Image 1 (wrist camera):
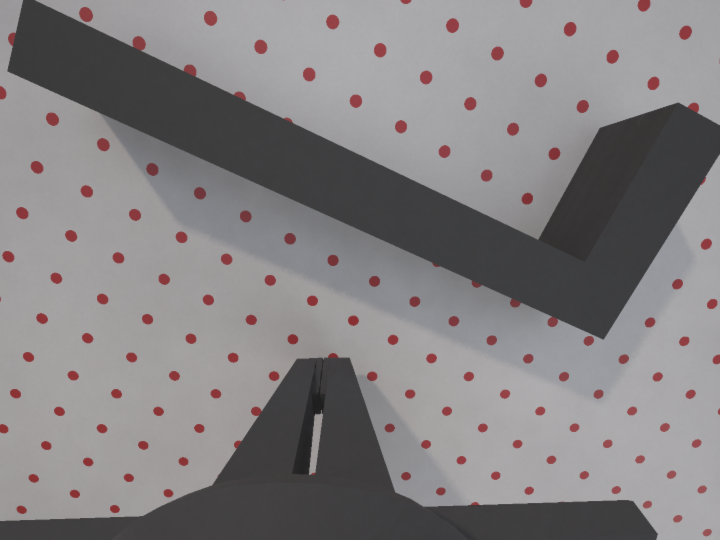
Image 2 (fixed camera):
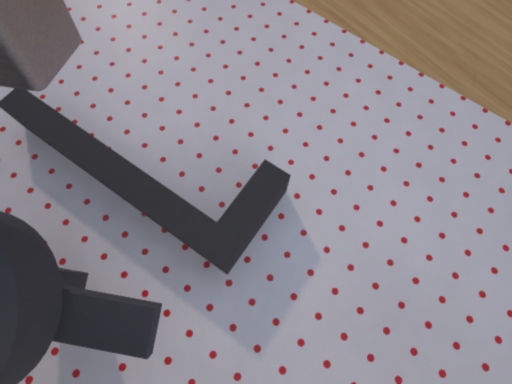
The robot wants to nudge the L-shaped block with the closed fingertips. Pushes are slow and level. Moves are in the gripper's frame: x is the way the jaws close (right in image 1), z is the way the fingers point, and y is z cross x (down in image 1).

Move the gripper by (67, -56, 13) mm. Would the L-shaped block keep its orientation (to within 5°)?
No.

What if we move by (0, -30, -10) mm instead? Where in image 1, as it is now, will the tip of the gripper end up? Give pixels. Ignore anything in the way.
(314, 302)
